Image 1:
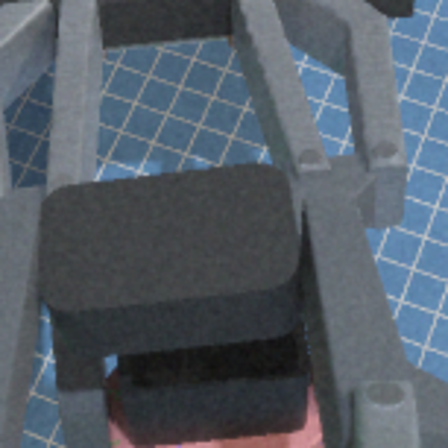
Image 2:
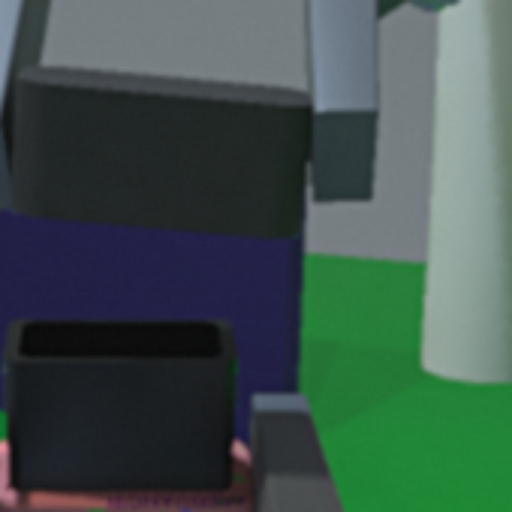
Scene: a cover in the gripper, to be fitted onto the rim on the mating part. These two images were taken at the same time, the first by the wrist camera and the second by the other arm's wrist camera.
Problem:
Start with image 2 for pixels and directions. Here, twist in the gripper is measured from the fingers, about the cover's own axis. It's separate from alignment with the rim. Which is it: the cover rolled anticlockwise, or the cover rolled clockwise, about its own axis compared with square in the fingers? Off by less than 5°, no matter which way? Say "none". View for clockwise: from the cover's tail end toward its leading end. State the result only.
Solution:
none
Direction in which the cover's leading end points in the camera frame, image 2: [-0.09, 0.93, 0.35]
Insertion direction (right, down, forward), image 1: [0.04, 0.57, 0.82]
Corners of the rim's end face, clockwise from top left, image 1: (113, 316), (299, 296), (313, 376), (119, 396)
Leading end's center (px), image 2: (155, 212)
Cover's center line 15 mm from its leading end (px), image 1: (166, 241)
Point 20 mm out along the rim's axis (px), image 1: (208, 280)

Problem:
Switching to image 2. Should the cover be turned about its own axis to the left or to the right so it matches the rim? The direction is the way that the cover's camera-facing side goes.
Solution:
Right
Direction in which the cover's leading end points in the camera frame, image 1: [0.12, 0.48, 0.87]
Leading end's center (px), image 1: (179, 287)

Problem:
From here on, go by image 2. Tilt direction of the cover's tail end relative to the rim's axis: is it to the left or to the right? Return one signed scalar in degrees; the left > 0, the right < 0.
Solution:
-5

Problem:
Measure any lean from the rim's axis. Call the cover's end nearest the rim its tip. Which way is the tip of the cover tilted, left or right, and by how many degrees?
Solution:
Left, 5 degrees

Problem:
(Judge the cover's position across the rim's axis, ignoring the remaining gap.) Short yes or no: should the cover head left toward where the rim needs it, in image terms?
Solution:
Yes

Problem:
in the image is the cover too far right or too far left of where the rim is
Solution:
too far right

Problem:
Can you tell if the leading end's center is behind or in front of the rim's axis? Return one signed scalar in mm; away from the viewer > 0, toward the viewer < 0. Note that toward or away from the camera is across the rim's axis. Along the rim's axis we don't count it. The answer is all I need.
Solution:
-0.4

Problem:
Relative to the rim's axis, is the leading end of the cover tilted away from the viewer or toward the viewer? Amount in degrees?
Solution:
Toward, 5°
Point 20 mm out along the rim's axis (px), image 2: (120, 199)
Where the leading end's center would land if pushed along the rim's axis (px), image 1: (183, 346)
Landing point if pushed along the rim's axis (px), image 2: (153, 340)
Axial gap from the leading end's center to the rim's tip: 18.3 mm
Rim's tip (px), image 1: (211, 345)
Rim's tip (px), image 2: (120, 339)

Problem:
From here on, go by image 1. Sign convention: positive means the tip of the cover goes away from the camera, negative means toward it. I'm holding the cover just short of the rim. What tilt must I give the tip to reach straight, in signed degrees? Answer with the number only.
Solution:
-6

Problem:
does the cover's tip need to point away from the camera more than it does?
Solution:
no
